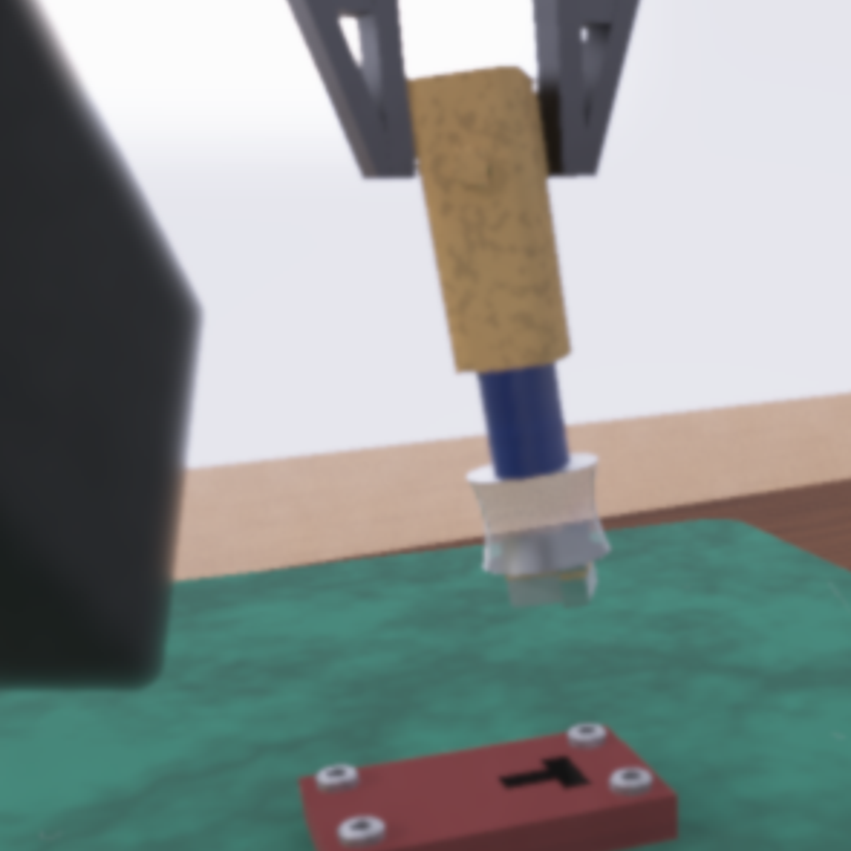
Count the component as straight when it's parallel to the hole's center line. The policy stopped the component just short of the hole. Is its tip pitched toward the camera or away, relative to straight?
Its tip is pitched toward the camera.
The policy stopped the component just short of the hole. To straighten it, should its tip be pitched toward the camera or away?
Its tip should be pitched away from the camera.
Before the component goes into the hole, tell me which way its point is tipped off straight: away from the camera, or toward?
Toward
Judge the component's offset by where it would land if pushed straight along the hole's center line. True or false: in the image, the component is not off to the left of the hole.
True
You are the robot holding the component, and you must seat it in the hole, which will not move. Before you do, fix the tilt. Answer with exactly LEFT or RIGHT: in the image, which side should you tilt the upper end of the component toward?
RIGHT
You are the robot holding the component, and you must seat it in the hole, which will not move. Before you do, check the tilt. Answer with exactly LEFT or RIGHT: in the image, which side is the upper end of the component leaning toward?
LEFT
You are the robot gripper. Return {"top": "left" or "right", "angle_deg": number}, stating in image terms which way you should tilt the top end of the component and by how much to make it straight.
{"top": "right", "angle_deg": 5}
